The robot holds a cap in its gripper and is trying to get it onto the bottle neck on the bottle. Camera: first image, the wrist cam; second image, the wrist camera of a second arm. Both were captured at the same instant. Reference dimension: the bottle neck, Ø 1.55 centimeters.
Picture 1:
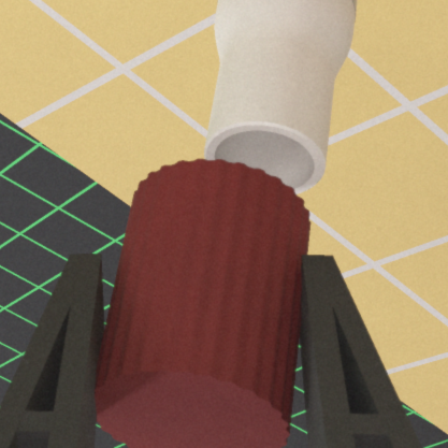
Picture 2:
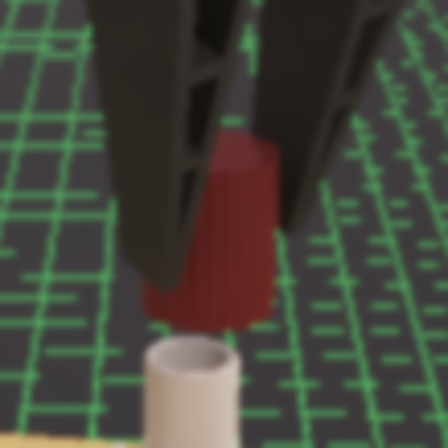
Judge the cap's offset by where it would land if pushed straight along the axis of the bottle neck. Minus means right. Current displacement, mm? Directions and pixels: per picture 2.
-2 mm
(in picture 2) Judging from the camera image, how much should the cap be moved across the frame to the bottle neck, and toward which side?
2 mm toward the left
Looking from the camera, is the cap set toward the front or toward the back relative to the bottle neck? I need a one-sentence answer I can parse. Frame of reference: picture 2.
It is set toward the back.
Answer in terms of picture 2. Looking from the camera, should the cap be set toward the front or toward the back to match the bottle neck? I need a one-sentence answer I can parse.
It should be set toward the front.
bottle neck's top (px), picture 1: x=264, y=162
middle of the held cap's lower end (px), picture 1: x=221, y=213
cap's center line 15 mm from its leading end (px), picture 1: x=204, y=319
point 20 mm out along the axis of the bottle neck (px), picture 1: x=244, y=298
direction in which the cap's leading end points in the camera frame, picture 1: [0.16, -0.73, 0.67]
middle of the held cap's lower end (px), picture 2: x=207, y=306
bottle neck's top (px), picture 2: x=192, y=356
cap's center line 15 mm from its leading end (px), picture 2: x=208, y=222
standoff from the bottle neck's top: 8 mm
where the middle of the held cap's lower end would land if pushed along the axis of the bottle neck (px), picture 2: x=206, y=347
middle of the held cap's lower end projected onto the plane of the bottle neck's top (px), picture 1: x=229, y=165
